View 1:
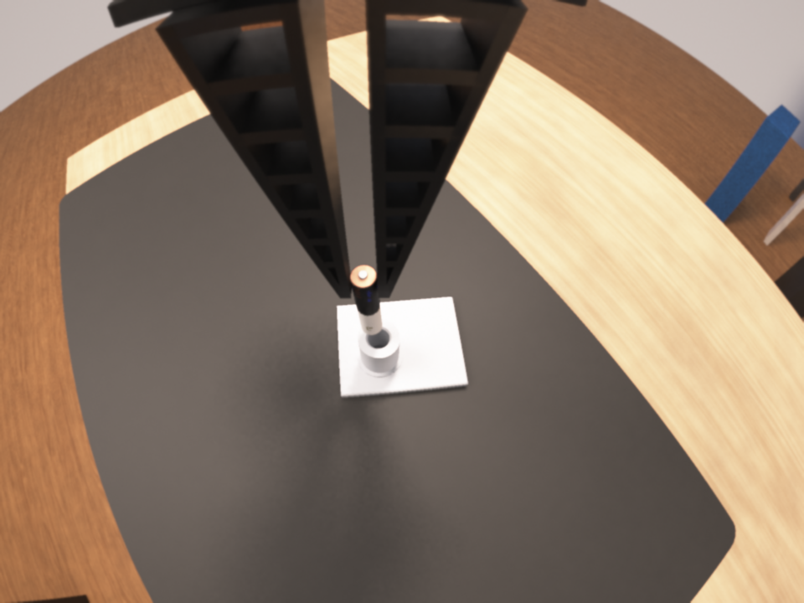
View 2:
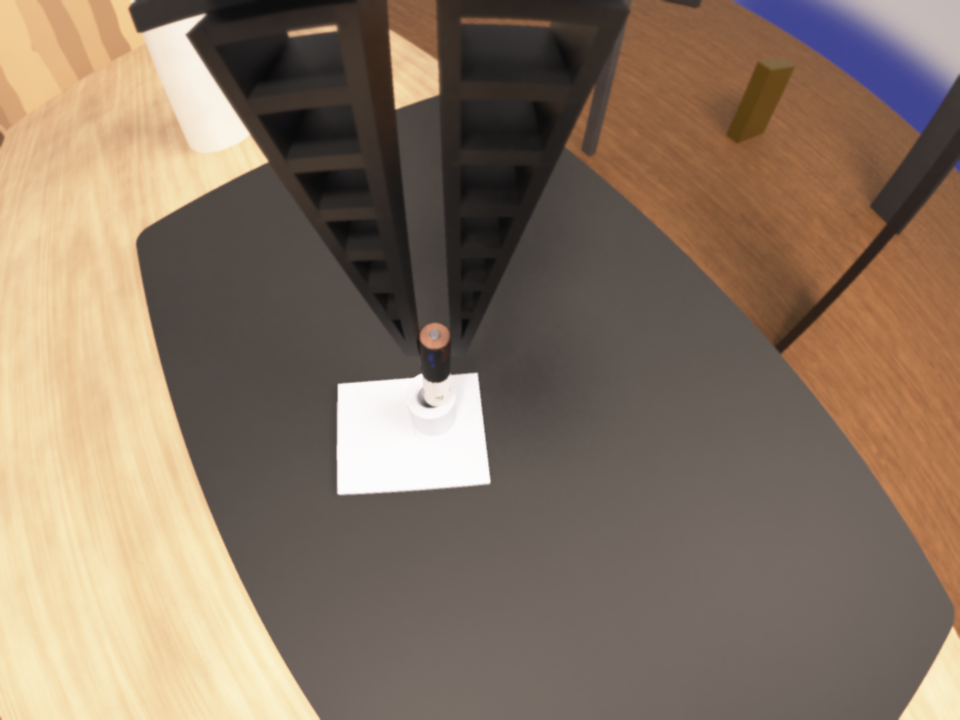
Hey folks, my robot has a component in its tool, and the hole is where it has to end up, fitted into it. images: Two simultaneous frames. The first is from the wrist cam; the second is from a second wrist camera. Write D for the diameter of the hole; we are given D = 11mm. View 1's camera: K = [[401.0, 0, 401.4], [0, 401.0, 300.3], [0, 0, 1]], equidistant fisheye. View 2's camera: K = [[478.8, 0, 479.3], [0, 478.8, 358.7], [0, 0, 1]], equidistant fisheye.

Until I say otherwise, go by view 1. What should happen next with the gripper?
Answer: Tilt the component's back end 2° to the right, pivoting on its tip. Shift the component 2.9 mm to the right and 3.4 mm nearer to the camera. Then slide it straight in.
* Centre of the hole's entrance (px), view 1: (378, 337)
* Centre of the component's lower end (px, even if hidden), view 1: (371, 325)
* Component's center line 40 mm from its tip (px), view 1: (364, 281)
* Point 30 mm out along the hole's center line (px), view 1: (377, 308)
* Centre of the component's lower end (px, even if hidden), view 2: (436, 394)
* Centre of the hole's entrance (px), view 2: (430, 395)
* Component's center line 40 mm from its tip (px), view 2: (434, 342)
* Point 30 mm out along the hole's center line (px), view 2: (425, 361)
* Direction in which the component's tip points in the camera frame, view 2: [-0.06, 0.48, 0.87]
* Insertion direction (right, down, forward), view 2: [-0.03, 0.47, 0.88]
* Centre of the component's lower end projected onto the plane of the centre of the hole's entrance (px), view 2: (437, 402)
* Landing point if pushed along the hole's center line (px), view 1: (372, 331)
